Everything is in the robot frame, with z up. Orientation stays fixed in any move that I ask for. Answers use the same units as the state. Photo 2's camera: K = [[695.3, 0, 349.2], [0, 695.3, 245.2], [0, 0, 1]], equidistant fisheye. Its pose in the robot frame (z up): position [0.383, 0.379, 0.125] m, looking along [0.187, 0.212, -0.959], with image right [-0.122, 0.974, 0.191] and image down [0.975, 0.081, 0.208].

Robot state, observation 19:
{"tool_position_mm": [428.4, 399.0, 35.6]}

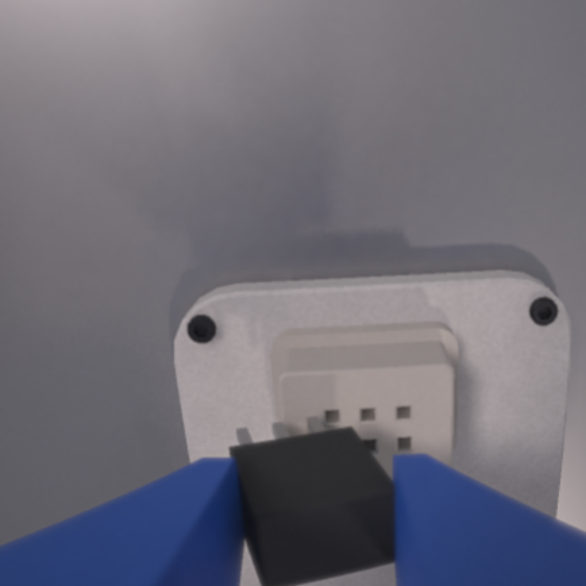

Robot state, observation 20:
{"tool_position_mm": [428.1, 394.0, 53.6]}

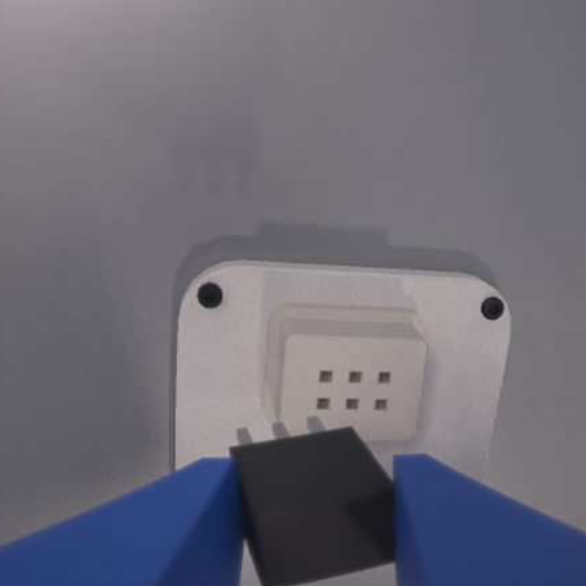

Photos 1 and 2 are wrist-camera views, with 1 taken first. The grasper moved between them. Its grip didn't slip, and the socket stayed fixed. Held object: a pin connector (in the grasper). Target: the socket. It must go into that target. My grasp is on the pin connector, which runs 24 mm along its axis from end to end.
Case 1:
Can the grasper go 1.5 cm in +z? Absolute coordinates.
[428.1, 394.0, 68.6]
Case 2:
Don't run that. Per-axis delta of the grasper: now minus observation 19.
[-0.3, -5.0, 18.0]
